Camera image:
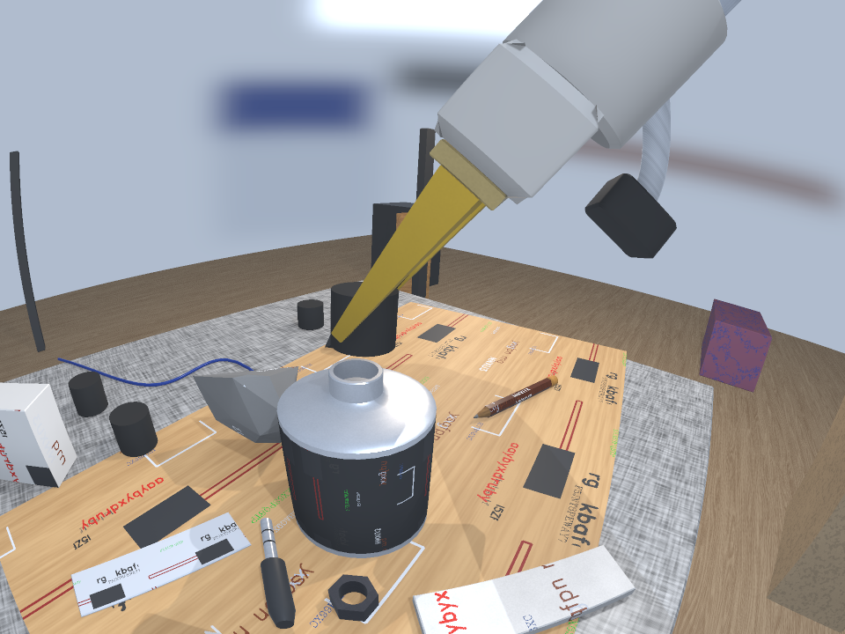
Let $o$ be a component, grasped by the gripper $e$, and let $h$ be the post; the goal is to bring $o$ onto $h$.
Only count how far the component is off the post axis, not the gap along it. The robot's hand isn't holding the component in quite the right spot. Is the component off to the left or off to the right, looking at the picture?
It's off to the right.

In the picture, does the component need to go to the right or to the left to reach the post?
It needs to go to the left.

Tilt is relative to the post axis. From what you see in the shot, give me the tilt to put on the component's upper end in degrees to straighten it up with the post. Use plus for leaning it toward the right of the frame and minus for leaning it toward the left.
-2°

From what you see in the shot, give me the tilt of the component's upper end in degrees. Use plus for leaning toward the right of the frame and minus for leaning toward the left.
2°

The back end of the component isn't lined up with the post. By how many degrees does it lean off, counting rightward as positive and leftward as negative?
+2°

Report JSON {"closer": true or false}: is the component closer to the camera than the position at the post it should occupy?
{"closer": false}

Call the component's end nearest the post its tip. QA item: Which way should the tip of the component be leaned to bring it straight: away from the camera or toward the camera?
The tip should be leaned 3° away from the camera.

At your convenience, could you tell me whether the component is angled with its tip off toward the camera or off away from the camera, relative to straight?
Toward
